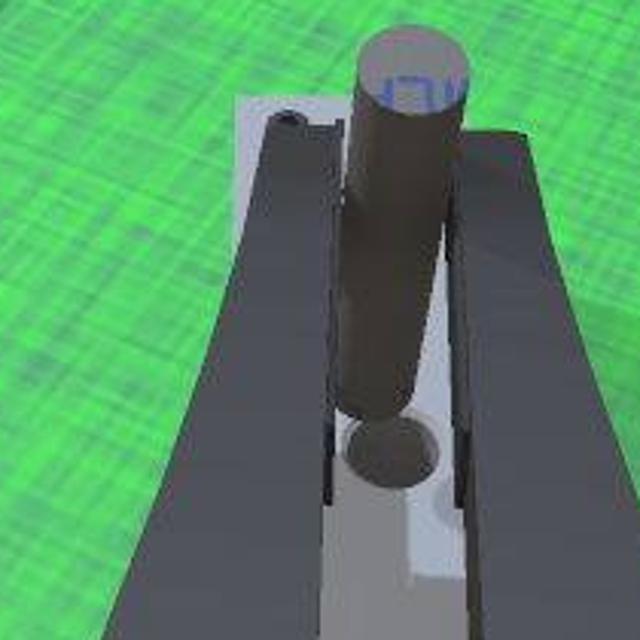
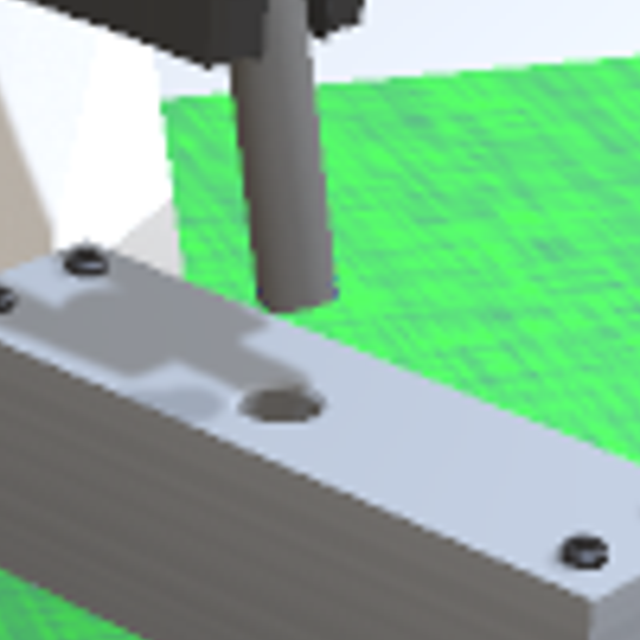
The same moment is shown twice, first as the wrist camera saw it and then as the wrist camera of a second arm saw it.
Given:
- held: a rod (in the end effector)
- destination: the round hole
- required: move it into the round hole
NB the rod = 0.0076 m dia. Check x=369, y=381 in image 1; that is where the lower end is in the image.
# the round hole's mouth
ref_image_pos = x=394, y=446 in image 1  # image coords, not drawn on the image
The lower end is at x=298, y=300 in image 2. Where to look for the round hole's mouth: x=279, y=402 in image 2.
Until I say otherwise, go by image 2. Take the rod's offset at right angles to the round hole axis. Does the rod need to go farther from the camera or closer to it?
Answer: Closer to the camera, by 2.1 mm.
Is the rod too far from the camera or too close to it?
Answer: Too far from the camera, by 2.1 mm.
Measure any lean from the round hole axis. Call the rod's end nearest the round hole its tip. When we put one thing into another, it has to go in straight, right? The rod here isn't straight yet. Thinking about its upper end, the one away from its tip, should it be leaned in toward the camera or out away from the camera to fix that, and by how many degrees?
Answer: In toward the camera, 6 degrees.
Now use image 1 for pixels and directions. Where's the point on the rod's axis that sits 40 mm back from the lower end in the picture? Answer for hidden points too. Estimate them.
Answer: x=410, y=90
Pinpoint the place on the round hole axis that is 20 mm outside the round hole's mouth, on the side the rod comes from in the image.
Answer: x=405, y=288
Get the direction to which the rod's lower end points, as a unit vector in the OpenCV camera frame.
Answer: [-0.06, 0.64, 0.76]
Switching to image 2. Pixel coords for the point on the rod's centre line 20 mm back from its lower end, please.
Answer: x=271, y=74
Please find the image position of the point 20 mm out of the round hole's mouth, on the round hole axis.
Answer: x=287, y=190
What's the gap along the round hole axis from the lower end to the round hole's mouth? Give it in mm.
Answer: 9.1 mm
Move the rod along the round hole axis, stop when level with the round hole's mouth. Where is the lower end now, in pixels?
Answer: x=294, y=393
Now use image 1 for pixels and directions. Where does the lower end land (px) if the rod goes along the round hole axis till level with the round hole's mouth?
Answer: x=365, y=449
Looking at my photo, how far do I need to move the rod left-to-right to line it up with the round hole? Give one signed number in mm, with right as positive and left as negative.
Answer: +2.5 mm
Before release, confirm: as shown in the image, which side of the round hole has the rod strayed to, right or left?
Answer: Left
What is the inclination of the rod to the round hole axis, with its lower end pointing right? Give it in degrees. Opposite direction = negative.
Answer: -2
